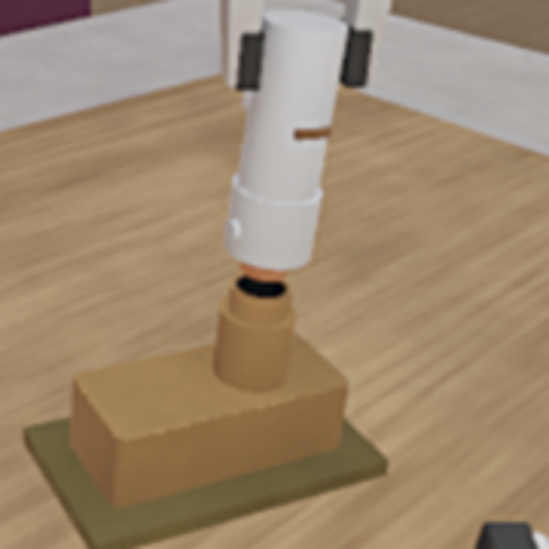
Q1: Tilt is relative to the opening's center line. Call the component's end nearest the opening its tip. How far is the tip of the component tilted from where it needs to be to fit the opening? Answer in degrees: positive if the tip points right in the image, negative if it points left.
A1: -2°
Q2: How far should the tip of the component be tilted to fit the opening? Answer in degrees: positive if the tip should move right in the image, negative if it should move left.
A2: +2°
